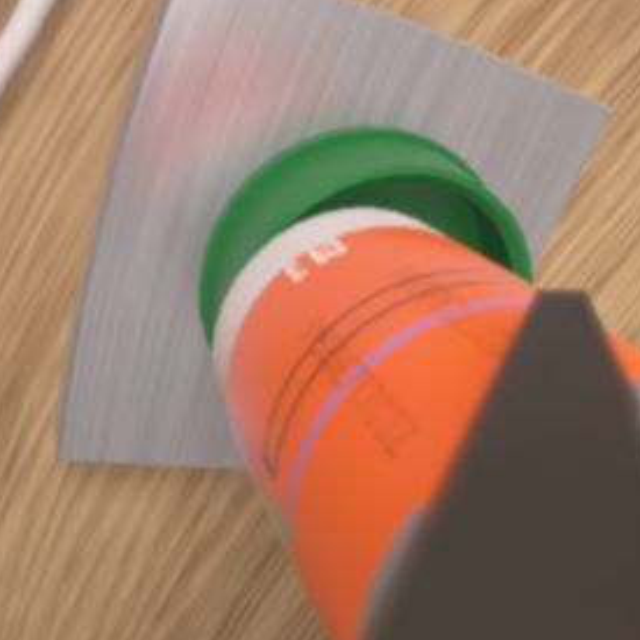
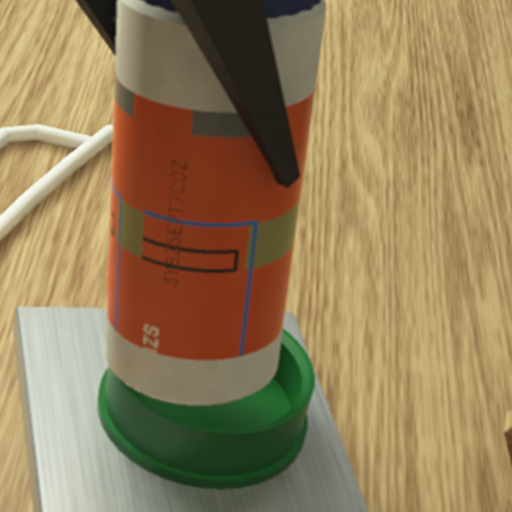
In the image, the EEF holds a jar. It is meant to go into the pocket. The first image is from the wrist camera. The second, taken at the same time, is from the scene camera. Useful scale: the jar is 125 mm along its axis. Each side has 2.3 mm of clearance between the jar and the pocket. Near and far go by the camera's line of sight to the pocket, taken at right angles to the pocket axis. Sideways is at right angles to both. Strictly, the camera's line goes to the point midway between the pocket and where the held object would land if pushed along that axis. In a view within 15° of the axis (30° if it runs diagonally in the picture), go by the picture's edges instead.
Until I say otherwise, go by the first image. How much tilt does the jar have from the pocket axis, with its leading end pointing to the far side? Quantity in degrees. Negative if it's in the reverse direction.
8

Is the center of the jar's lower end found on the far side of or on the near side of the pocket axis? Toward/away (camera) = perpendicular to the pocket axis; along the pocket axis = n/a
near side

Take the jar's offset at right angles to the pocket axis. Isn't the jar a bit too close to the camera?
Yes

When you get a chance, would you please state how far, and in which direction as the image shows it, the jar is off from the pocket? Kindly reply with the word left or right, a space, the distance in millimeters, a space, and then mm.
left 8.7 mm

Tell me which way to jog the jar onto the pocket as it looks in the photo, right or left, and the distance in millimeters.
Right, 8.7 millimeters
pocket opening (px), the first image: x=388, y=323
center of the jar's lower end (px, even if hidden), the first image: x=348, y=344
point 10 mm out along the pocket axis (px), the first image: x=406, y=347
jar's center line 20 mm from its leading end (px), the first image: x=383, y=383
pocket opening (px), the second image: x=213, y=362
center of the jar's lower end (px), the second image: x=190, y=360
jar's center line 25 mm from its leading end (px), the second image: x=196, y=289
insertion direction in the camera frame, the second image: [-0.13, 0.72, 0.69]
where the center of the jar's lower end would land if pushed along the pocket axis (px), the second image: x=188, y=370
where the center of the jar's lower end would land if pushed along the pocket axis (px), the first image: x=342, y=334
